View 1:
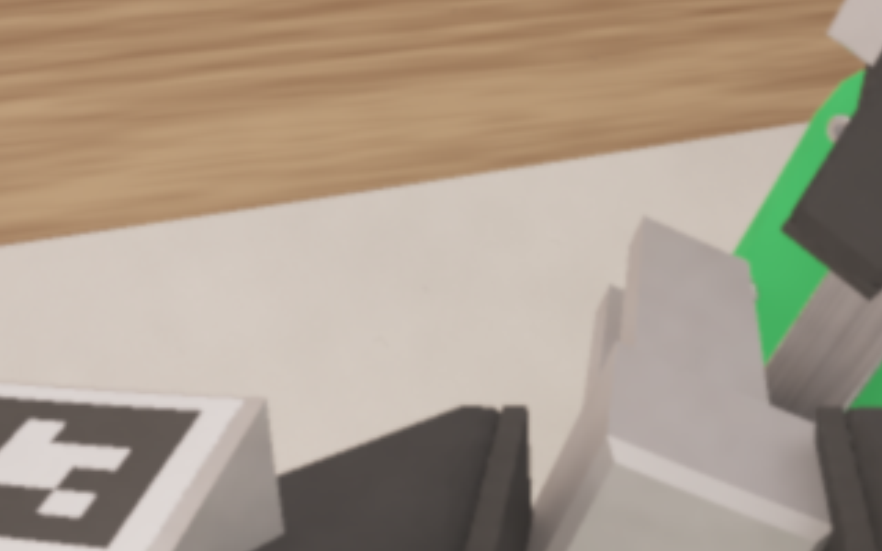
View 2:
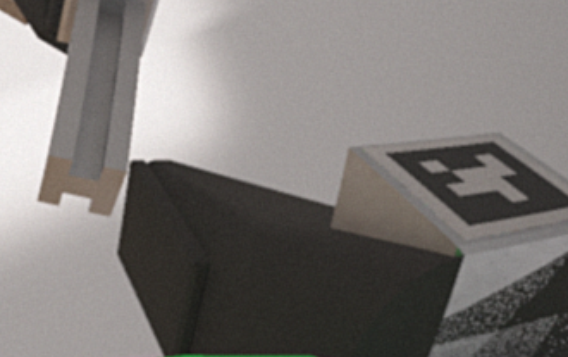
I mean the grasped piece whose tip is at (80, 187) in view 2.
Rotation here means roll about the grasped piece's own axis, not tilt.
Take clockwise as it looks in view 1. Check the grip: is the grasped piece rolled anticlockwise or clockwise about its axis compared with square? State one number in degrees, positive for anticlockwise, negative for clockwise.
-25
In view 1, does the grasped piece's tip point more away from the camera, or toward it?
away
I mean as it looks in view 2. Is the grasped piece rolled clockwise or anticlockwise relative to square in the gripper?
anticlockwise
